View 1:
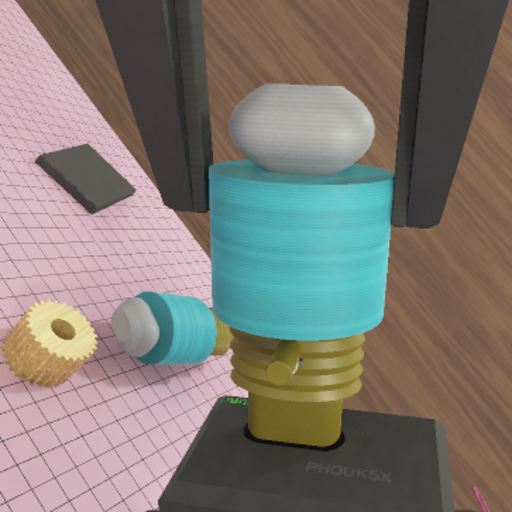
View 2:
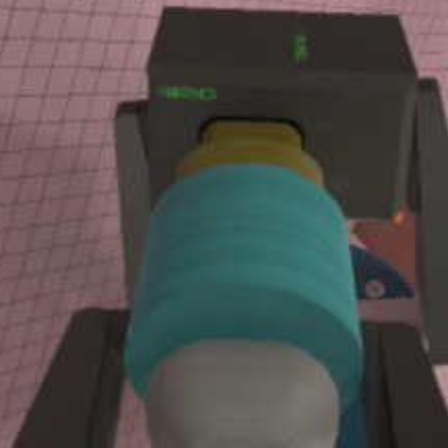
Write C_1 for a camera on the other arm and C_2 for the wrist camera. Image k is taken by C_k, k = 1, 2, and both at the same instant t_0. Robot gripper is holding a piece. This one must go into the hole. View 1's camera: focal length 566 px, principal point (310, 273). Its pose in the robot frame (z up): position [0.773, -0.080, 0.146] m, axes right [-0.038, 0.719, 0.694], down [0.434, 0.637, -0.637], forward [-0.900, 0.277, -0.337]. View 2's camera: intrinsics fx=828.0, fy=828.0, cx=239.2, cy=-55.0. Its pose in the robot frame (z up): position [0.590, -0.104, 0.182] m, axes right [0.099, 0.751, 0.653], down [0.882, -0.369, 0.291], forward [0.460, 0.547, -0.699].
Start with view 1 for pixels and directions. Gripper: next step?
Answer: It's lined up and straight, so push it straight in.
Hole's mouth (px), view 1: (293, 433)
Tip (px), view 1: (293, 432)
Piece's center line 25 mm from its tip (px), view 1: (297, 310)
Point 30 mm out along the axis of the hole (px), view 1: (298, 285)
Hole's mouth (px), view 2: (251, 137)
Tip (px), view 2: (251, 137)
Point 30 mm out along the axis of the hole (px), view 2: (247, 254)
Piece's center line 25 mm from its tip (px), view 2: (247, 231)
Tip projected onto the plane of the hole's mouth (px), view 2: (251, 137)
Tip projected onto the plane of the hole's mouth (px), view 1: (293, 433)
